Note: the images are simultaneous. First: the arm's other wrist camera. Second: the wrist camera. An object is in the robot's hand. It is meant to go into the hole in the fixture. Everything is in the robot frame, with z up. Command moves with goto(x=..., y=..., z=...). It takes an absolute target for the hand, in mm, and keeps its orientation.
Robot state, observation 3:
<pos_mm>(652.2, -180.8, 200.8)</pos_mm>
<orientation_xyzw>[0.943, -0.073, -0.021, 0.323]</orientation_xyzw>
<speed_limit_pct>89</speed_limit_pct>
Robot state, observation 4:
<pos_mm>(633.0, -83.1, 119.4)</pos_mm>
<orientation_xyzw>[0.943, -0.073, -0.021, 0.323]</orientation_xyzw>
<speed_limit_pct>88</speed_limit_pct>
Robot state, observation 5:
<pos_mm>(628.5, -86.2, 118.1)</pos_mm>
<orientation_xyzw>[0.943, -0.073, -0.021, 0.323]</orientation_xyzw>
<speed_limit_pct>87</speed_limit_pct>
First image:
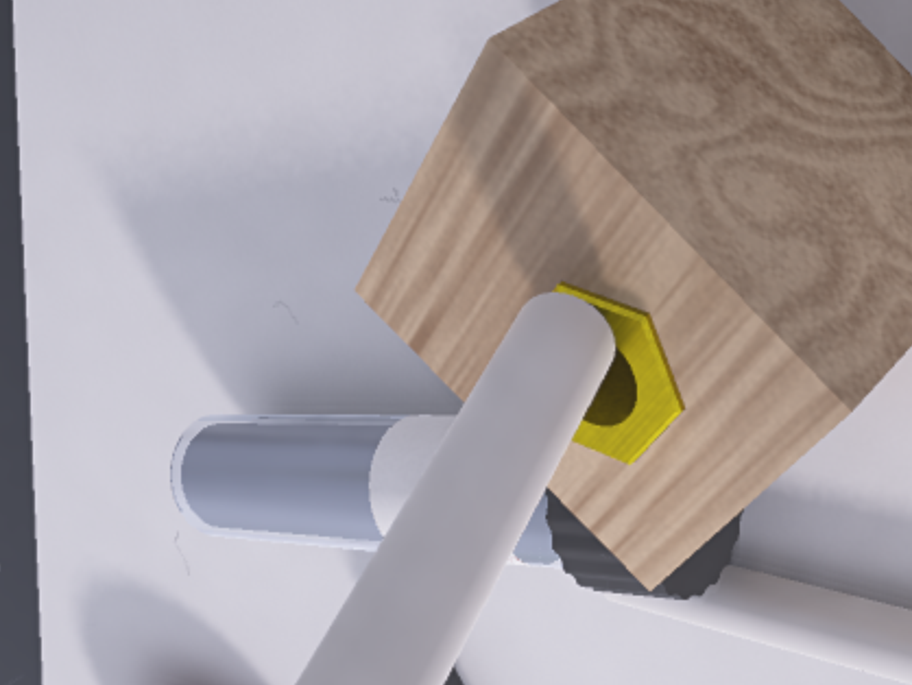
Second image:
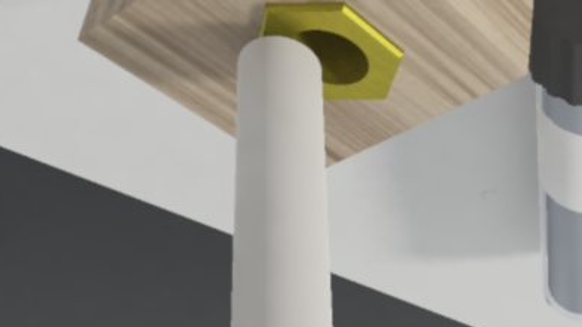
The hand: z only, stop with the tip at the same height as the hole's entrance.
goto(x=628.5, y=-86.2, z=115.7)
